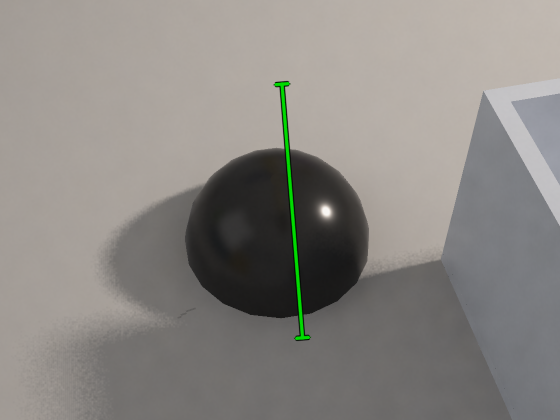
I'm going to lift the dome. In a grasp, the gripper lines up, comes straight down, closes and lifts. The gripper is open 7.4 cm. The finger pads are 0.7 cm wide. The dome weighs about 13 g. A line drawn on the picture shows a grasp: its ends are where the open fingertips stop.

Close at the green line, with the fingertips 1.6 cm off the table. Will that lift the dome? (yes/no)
no
